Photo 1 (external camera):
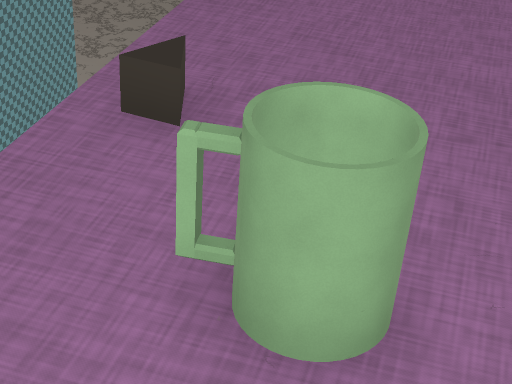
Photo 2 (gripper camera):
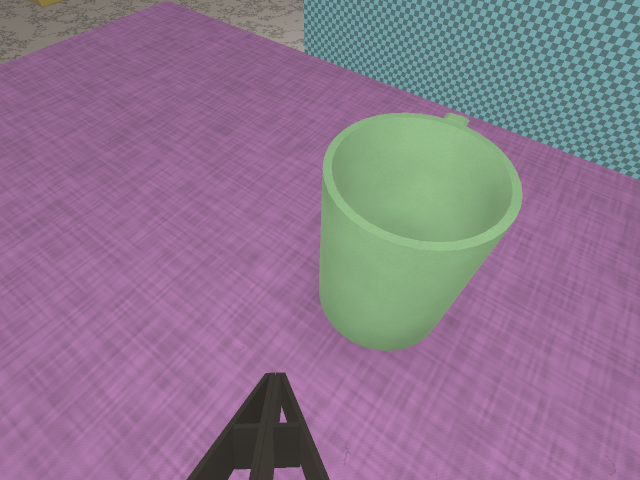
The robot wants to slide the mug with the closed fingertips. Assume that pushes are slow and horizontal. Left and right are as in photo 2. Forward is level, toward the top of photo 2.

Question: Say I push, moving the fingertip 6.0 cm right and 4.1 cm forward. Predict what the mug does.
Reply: It slides, and turns counterclockwise by about 15° (seen from above).

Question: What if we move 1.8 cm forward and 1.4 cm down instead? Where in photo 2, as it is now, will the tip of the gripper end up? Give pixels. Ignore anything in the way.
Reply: (281, 352)
